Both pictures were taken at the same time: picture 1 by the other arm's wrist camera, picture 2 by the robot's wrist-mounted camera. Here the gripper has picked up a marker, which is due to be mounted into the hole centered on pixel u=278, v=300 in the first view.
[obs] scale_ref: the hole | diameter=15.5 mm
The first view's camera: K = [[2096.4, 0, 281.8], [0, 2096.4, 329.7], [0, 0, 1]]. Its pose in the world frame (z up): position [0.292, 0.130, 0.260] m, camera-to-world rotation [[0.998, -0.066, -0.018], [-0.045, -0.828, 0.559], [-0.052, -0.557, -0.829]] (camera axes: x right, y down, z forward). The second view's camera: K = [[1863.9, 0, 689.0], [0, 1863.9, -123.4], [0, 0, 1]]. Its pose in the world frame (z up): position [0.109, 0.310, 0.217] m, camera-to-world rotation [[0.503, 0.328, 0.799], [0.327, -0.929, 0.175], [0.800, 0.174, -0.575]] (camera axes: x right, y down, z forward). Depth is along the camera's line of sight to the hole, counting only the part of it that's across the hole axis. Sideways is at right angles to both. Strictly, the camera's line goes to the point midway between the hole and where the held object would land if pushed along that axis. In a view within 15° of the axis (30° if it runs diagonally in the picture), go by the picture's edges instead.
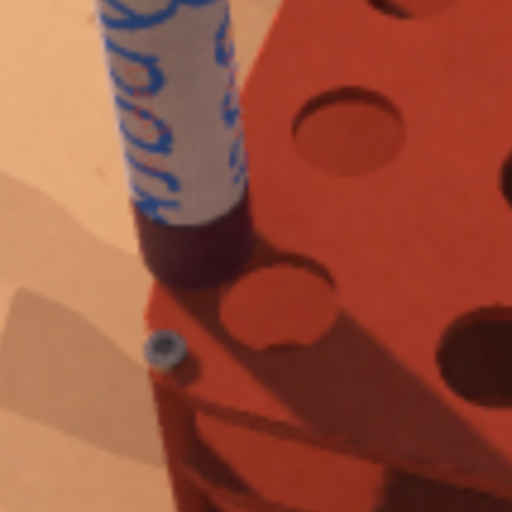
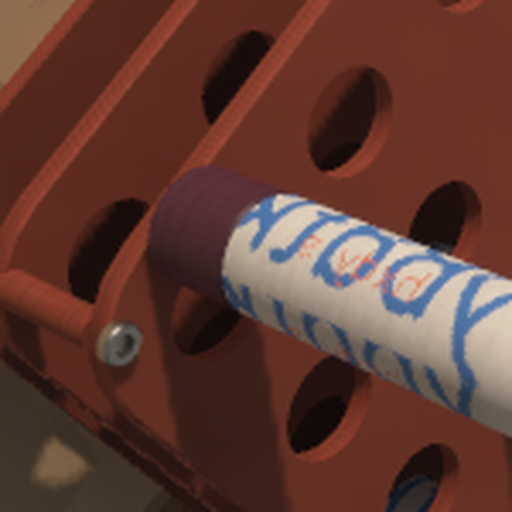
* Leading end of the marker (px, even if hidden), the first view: (197, 247)
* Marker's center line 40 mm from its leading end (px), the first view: (166, 37)
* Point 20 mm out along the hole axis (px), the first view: (269, 204)
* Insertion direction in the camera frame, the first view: [0.05, 0.56, 0.83]
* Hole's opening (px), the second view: (221, 303)
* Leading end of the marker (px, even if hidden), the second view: (192, 221)
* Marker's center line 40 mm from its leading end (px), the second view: (425, 320)
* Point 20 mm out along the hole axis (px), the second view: (330, 354)
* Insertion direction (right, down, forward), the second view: [-0.80, -0.17, 0.57]
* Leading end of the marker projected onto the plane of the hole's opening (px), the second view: (192, 220)
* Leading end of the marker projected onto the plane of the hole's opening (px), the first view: (197, 248)
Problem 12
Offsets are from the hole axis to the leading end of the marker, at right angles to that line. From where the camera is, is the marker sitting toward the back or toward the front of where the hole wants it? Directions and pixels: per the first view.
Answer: back
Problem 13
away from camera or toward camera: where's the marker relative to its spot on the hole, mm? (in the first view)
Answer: away from camera, 9.7 mm
